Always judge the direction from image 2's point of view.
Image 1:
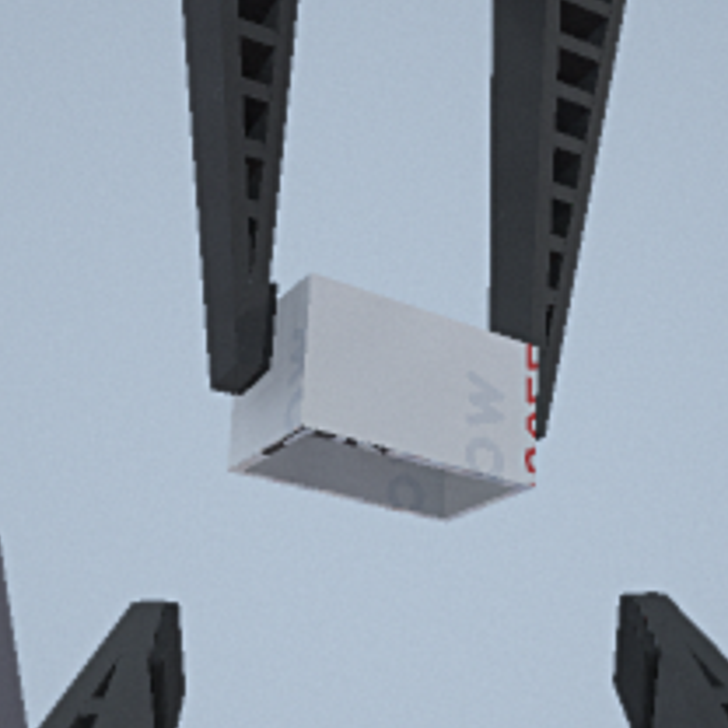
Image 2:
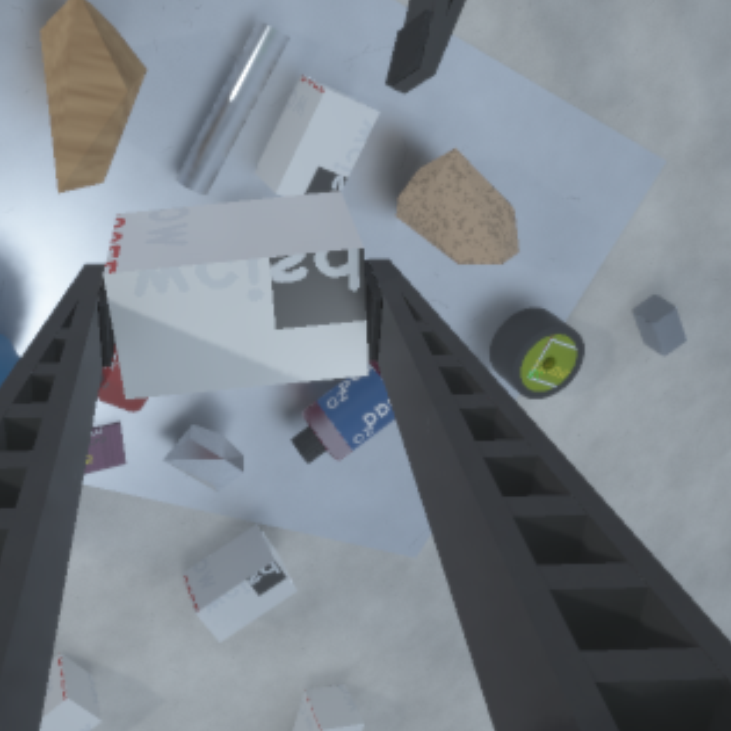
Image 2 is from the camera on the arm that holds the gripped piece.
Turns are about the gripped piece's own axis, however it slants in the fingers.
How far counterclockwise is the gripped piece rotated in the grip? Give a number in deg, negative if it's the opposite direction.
+5
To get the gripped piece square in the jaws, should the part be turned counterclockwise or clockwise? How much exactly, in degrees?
clockwise, 5°
